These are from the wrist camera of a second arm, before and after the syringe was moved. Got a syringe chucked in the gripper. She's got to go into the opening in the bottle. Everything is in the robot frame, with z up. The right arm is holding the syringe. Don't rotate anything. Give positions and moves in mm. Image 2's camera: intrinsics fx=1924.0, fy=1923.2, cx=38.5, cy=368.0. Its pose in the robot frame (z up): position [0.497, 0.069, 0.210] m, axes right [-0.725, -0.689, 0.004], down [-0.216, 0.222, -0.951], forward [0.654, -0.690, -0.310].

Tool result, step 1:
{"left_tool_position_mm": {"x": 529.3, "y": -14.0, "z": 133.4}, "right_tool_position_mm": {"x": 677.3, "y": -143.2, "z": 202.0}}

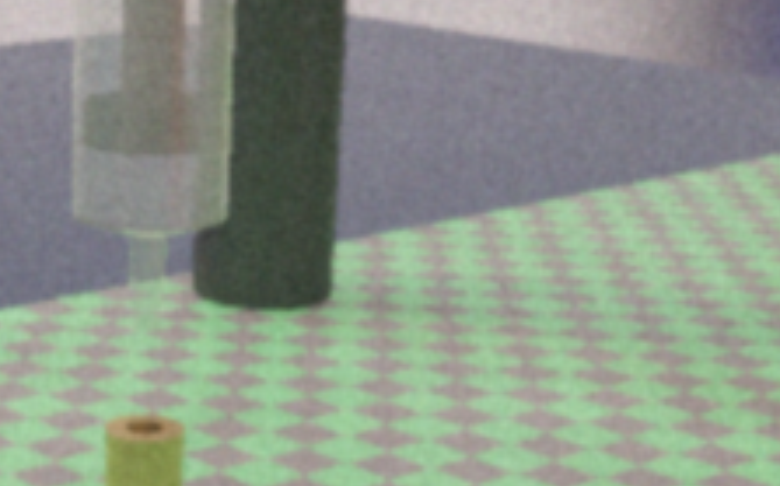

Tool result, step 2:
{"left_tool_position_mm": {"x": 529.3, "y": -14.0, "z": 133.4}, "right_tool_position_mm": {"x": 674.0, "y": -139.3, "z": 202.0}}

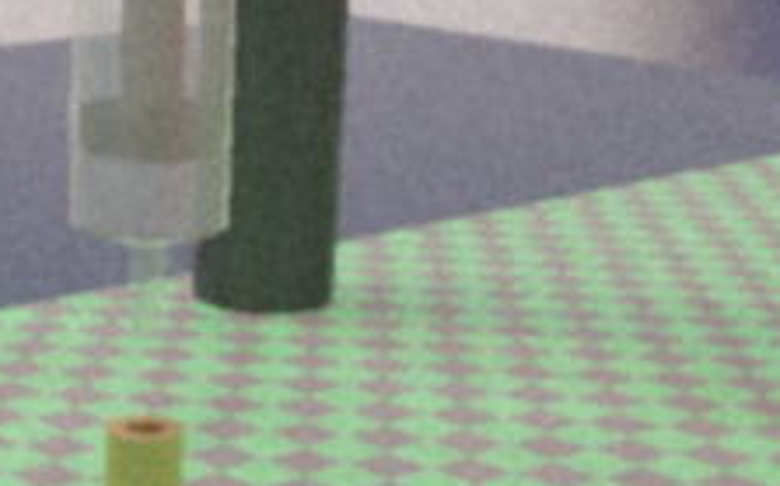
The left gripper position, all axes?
{"x": 529.3, "y": -14.0, "z": 133.4}
